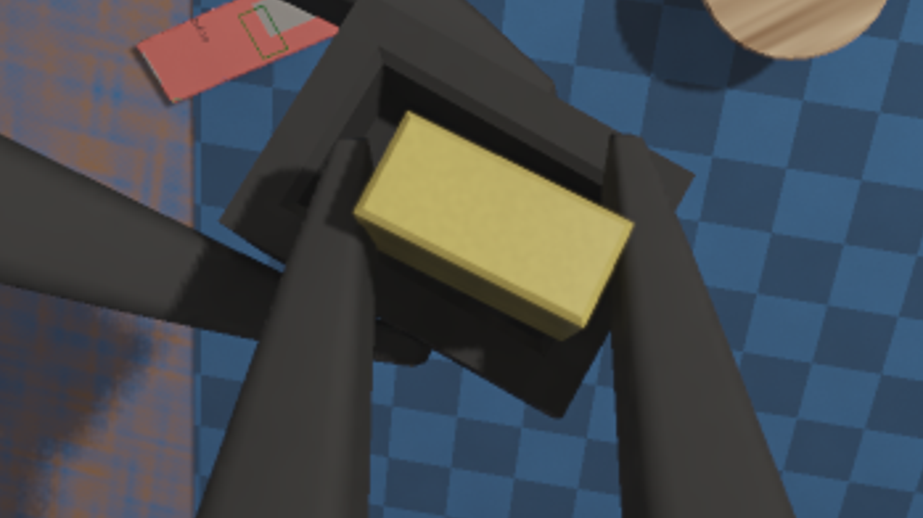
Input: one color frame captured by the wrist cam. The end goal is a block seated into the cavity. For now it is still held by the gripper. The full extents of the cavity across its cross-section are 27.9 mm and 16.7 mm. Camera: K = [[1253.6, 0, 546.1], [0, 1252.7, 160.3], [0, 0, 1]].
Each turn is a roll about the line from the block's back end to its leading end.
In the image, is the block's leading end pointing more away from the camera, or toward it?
Away
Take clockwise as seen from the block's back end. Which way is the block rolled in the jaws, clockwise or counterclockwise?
Clockwise
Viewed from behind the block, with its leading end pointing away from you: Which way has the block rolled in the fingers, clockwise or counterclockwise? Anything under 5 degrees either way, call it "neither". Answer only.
Clockwise
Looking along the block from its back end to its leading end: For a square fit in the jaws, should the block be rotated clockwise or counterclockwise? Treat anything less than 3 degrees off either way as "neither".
Counterclockwise
